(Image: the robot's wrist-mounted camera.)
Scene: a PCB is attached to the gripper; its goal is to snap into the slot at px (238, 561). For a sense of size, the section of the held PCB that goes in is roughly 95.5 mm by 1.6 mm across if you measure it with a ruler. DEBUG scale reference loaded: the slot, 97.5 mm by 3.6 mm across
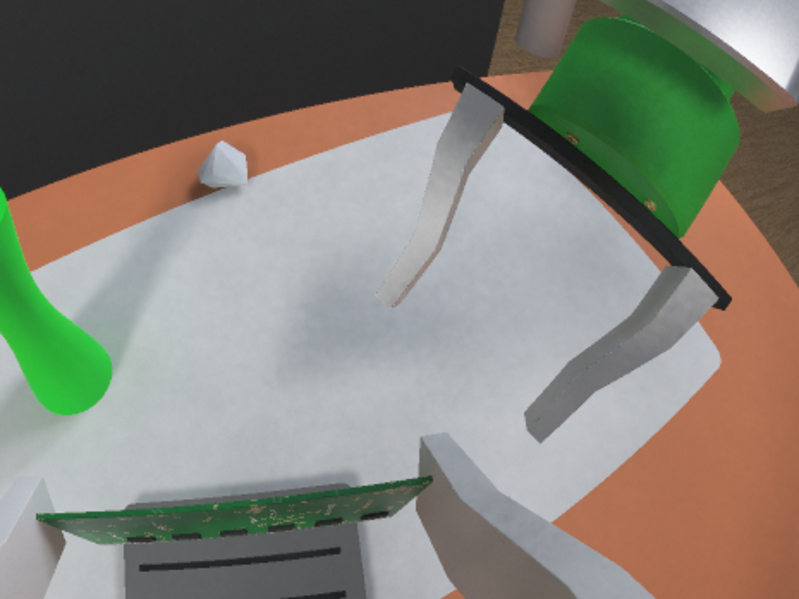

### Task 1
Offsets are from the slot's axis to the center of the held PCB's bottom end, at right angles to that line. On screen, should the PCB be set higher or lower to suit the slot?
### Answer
lower
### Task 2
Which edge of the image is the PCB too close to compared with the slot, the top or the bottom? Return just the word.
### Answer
top
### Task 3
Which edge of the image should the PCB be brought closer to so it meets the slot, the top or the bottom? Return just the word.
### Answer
bottom
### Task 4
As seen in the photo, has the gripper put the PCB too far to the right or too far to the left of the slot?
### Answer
It has put it too far to the right.
